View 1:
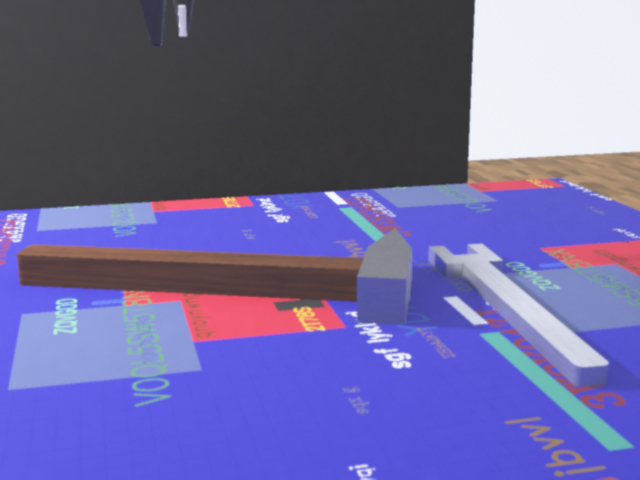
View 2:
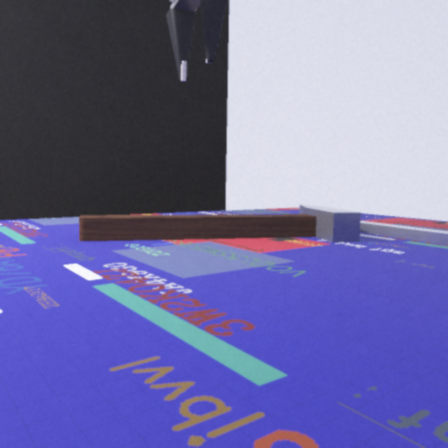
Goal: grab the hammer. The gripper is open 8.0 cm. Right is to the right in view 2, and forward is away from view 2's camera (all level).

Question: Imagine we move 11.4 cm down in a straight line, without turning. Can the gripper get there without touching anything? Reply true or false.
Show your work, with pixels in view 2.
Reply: Path of the gripper's tip: (195, 72) to (194, 191)
Height above the table: 15.9 cm to 4.5 cm
Nothing is in the way.
Answer: true
